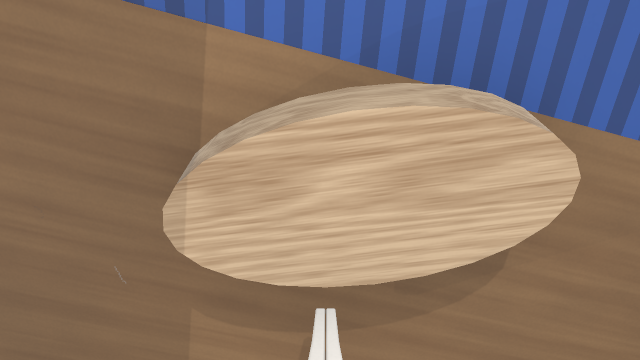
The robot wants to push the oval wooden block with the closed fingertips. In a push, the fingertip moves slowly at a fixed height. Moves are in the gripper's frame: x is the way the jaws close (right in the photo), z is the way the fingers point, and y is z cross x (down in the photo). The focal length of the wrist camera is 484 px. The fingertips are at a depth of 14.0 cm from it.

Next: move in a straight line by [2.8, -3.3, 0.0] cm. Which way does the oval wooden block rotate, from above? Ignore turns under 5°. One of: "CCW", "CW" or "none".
CCW
